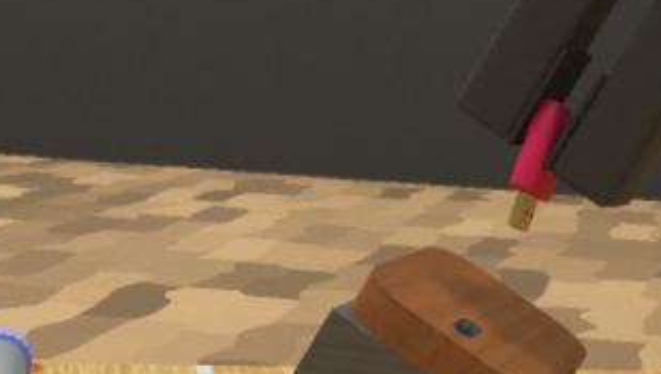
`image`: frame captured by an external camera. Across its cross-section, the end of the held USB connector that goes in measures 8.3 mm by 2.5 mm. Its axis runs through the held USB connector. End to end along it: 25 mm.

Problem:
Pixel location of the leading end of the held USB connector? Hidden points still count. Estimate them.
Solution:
(517, 229)
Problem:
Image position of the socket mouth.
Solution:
(466, 327)
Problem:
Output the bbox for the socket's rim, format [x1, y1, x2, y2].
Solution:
[455, 321, 477, 334]
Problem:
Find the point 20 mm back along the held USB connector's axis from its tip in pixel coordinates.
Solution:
(551, 130)
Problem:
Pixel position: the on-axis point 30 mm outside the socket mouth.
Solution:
(548, 196)
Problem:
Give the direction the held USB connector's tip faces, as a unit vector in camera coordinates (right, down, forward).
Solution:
[-0.33, 0.93, -0.16]
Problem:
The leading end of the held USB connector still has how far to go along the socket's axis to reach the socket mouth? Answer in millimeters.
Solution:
21 mm
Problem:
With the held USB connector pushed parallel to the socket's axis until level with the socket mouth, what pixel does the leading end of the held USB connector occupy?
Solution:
(461, 319)
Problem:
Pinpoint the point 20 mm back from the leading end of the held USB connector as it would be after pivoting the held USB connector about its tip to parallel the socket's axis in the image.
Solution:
(572, 140)
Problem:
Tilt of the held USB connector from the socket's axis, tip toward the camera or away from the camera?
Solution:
Toward
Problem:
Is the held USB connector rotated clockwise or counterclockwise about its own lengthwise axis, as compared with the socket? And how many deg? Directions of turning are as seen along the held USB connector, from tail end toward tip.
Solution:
Clockwise, 7°
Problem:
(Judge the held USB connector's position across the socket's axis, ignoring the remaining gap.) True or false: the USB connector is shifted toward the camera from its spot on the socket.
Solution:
False
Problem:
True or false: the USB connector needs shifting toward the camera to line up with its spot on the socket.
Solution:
True
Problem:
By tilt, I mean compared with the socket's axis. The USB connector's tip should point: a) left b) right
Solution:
a
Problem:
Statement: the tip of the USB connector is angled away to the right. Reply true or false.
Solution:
true
